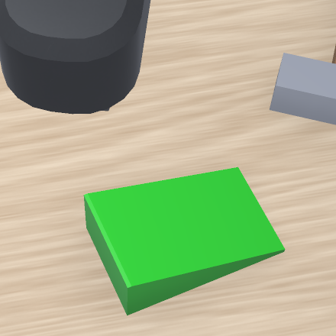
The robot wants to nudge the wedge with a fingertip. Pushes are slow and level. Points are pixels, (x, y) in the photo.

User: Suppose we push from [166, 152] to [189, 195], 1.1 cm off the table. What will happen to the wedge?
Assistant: It slides, and turns clockwise by about 15° (seen from above).
